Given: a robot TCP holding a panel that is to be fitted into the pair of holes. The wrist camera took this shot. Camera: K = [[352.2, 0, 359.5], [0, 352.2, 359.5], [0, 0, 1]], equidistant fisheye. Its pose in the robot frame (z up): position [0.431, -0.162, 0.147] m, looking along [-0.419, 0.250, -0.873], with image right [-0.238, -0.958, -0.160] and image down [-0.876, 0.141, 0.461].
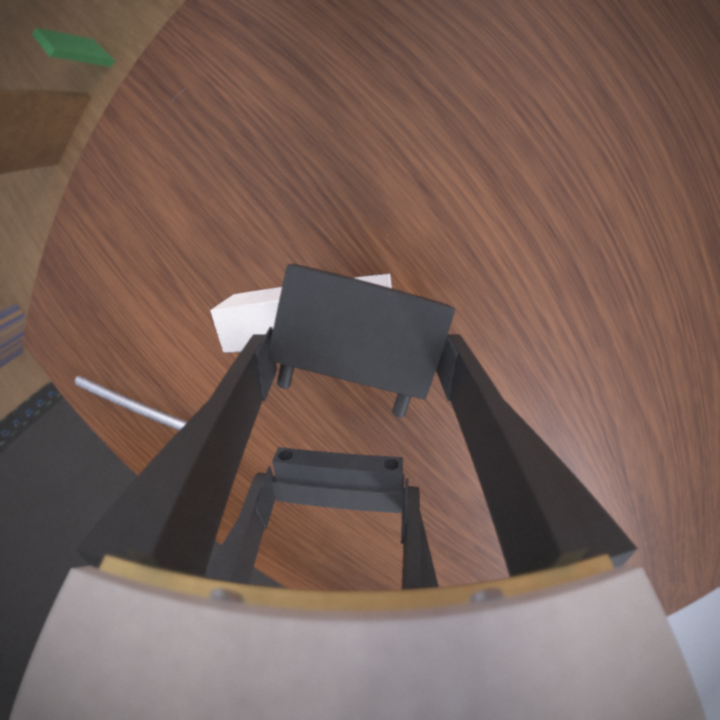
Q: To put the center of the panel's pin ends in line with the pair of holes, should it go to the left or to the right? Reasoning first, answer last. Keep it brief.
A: Leading end at (340, 401), pair of holes at (337, 460)
Gap along the axis ≈ 27.7 mm
Pushed straight in, it lands at (342, 456)
Its miss has a component of 5.5 px to the right
Scale that way ≈ 2.45 px/mm
Offset = 5.5 / 2.45 = 2.2 mm
Answer: Left
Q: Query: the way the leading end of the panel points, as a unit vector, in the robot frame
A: [-0.87, 0.44, 0.22]
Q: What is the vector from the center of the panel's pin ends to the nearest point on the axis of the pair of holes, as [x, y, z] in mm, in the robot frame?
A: [0.4, 1.6, 2.9]
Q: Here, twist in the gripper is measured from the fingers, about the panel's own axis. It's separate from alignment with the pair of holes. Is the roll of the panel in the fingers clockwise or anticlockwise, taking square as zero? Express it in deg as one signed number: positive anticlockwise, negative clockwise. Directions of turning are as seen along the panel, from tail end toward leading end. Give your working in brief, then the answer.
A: Across its leading end, its midline runs from (276, 384) to (404, 416)
Square in the fingers, that would run from (276, 385) to (404, 415)
So it's rolled about 1° clockwise
Answer: -1
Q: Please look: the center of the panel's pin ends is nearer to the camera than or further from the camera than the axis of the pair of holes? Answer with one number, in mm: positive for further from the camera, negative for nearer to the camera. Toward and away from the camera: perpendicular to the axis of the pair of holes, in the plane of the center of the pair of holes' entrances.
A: 2.5
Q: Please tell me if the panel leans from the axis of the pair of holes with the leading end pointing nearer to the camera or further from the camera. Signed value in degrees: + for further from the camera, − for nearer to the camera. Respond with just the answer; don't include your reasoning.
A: -10
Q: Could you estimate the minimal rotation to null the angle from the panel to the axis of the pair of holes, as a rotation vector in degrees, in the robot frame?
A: [-3, -12, 13]
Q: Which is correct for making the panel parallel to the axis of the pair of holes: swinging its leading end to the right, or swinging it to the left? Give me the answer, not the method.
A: Right
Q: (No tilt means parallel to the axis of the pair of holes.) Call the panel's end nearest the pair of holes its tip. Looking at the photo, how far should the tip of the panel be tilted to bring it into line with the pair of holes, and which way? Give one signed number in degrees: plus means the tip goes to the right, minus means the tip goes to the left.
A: 15°
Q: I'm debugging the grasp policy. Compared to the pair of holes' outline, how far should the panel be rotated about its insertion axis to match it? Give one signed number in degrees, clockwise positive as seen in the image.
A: 4°
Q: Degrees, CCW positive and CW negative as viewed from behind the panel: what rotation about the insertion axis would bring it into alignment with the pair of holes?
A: -4°
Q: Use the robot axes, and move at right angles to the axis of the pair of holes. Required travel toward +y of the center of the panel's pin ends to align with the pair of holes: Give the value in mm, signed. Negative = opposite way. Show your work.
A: Move to the right ≈ -2.2 mm, along [-0.24, -0.94, -0.23]
Move further from the camera ≈ -2.5 mm, along [0.06, 0.22, -0.97]
y: -2.2 × -0.94 + -2.5 × 0.22 = 1.5 mm
Answer: 1.5
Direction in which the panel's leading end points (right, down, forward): [-0.25, 0.93, 0.28]
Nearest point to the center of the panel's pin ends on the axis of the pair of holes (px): (334, 405)
